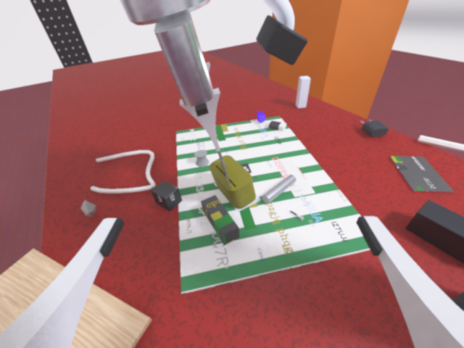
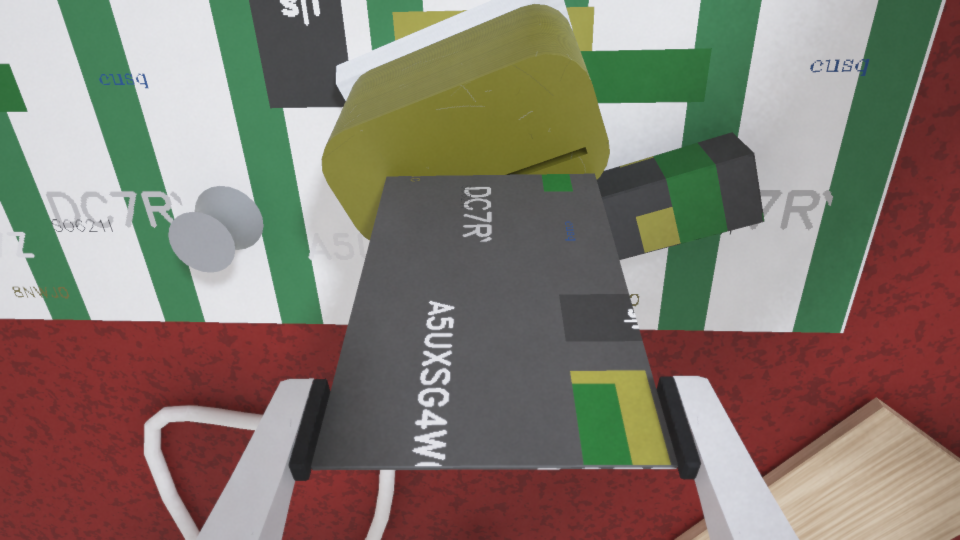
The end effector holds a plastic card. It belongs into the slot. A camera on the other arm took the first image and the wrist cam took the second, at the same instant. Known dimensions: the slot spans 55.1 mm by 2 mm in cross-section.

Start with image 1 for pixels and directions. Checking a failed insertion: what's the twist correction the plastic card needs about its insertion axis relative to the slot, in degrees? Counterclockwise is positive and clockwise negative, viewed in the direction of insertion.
20.8°
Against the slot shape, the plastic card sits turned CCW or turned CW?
CW
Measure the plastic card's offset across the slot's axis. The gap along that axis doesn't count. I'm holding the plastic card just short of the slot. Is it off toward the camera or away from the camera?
It's off toward the camera.
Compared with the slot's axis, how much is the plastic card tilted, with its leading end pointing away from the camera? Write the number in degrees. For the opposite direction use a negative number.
0.0
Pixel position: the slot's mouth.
(225, 175)
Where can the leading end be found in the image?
(227, 175)
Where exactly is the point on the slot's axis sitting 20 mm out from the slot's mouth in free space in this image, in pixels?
(221, 165)
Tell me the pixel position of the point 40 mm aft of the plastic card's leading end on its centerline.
(220, 154)
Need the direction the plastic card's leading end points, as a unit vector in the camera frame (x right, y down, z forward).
[0.21, 0.67, 0.71]
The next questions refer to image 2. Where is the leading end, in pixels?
(490, 176)
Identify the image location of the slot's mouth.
(485, 185)
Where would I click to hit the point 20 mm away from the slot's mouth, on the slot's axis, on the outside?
(484, 228)
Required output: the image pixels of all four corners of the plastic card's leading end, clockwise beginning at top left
(391, 175), (589, 173), (589, 176), (392, 178)
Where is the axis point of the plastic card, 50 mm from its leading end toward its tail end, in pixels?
(491, 304)
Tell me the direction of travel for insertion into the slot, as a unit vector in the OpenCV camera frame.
[0.01, -0.62, 0.78]
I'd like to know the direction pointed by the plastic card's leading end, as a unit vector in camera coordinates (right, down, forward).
[0.01, -0.62, 0.78]
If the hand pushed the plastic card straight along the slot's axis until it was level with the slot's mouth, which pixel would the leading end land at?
(490, 175)
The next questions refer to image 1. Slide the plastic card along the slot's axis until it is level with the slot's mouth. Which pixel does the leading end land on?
(227, 175)
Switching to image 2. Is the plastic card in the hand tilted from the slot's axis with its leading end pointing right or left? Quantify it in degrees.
0.0°
